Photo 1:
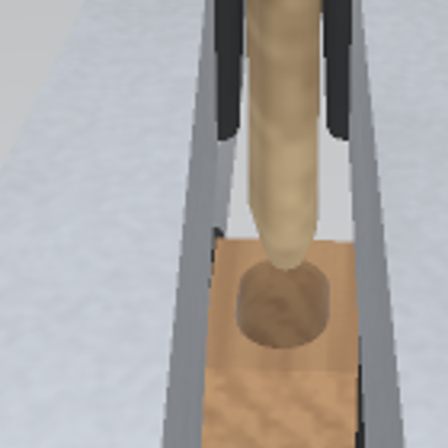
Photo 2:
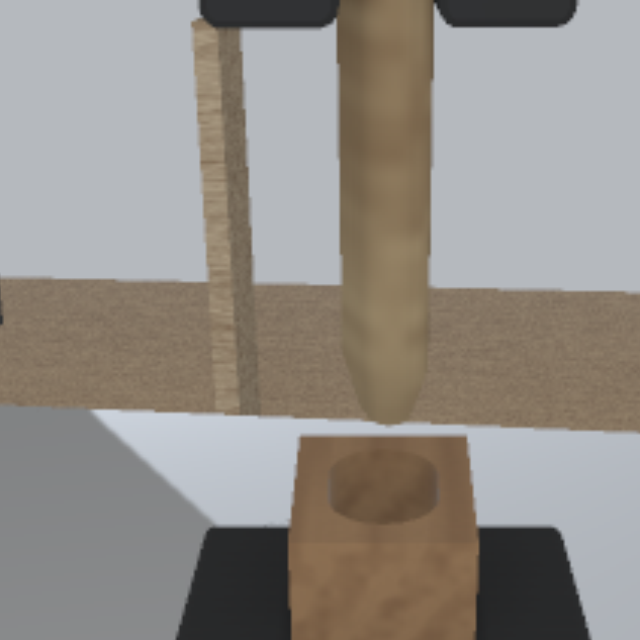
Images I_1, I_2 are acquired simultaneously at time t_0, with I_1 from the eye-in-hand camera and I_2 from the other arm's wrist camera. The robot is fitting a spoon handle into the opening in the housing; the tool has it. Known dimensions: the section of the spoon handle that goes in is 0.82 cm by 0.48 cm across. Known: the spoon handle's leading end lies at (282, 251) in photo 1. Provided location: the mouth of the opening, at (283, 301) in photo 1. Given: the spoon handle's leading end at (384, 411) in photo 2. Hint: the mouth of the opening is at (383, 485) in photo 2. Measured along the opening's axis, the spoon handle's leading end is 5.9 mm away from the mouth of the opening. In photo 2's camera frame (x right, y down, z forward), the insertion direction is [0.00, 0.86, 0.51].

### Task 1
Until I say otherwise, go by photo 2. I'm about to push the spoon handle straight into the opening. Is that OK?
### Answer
Not yet. Twist the spoon handle 21.8° clockwise, as seen from its tail end. Then push it straight in.
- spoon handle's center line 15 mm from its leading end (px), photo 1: (282, 106)
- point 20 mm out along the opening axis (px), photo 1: (284, 113)
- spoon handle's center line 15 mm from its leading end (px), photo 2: (384, 207)
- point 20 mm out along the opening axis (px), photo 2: (383, 221)
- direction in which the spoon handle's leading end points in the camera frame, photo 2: [0.00, 0.86, 0.51]
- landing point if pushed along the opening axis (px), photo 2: (384, 482)
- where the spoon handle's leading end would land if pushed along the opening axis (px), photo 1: (282, 304)
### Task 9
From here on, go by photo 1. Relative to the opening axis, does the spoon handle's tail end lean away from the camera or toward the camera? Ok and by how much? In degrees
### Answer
0.0°
